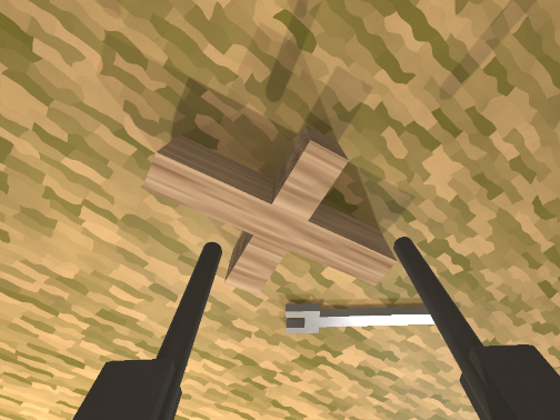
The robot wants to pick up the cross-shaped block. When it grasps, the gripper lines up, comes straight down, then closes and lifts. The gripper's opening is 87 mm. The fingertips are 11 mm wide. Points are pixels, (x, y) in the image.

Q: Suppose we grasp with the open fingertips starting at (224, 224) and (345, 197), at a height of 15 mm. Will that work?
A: Yes
